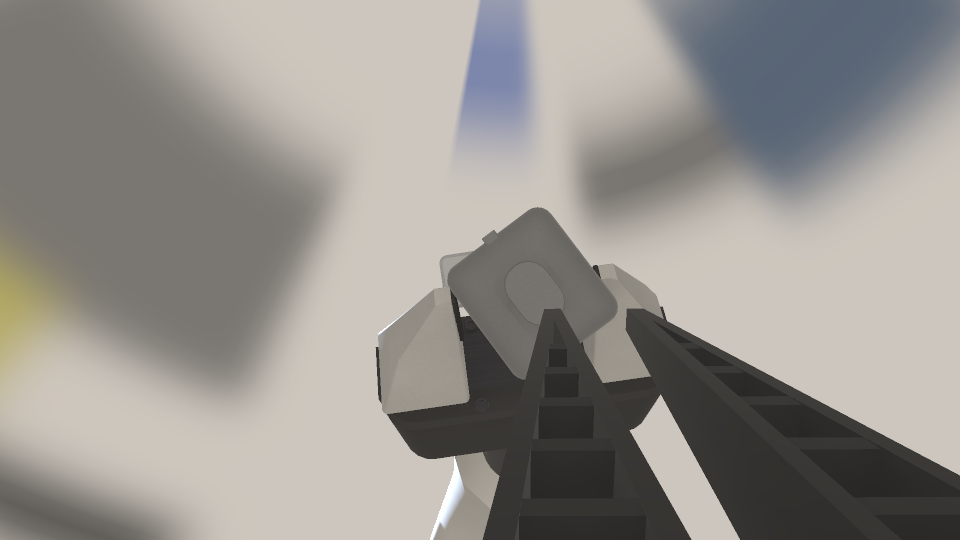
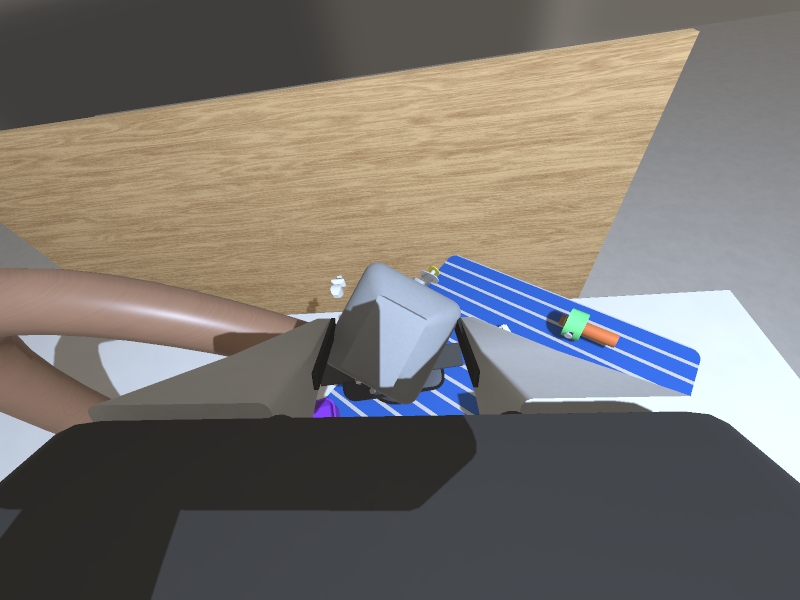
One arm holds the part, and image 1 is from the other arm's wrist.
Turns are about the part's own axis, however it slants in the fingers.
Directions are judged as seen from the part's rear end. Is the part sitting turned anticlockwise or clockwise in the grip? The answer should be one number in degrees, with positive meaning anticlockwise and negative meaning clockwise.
-29
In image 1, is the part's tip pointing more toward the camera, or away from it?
Toward
